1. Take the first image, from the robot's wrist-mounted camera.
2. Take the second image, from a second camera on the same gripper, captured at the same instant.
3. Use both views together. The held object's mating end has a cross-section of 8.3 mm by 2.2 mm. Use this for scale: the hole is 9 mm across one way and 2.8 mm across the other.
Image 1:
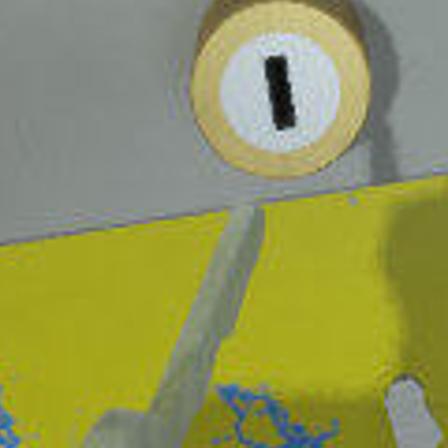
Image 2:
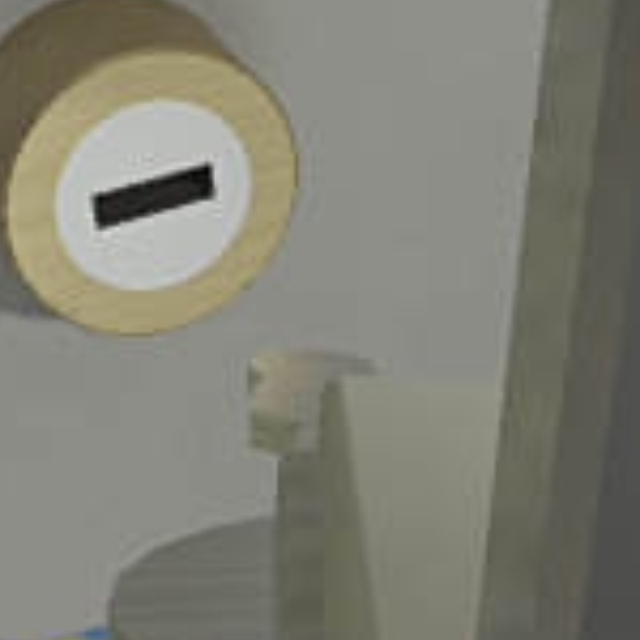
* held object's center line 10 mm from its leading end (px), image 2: x=313, y=408
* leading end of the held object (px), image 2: x=291, y=366
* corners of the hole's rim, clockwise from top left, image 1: x=262, y=58, x=285, y=53, x=297, y=127, x=274, y=131

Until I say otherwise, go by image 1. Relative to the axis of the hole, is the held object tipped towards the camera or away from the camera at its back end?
away

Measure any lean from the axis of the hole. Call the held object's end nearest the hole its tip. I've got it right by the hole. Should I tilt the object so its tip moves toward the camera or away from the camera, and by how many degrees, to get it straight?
Tip away from the camera, 15°
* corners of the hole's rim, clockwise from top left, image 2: x=89, y=195, x=211, y=161, x=216, y=197, x=96, y=231
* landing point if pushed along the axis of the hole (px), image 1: x=261, y=106
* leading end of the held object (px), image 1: x=254, y=218
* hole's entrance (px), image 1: x=280, y=93
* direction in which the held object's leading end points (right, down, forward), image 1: [0.26, -0.78, 0.57]

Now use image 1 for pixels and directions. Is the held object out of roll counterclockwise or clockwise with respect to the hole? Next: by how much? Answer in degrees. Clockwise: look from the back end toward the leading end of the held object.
clockwise, 10 degrees

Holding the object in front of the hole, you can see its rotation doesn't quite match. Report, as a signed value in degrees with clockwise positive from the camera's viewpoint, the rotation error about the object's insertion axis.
+10 degrees
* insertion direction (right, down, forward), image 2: [-0.35, -0.45, 0.82]

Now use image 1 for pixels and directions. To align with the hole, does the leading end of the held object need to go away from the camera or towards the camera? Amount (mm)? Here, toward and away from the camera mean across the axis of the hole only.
towards, 1.7 mm
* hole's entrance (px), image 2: x=153, y=196
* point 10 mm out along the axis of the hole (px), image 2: x=200, y=254
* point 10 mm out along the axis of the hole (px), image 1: x=279, y=125
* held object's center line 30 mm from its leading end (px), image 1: x=171, y=424

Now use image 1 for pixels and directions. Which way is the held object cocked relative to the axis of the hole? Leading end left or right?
right

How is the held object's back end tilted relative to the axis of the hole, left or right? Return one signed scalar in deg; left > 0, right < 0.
13
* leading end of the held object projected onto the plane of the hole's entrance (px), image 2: x=132, y=168
